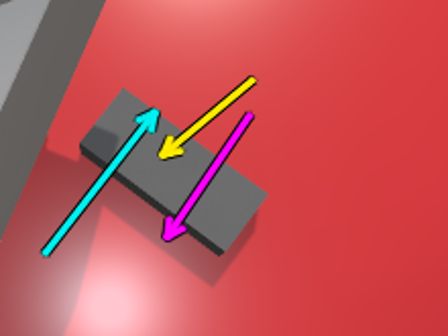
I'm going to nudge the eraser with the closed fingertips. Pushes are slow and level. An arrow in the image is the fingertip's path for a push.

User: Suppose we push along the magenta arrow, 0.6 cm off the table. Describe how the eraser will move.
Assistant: It slides, and turns clockwise by about 55° (seen from above).
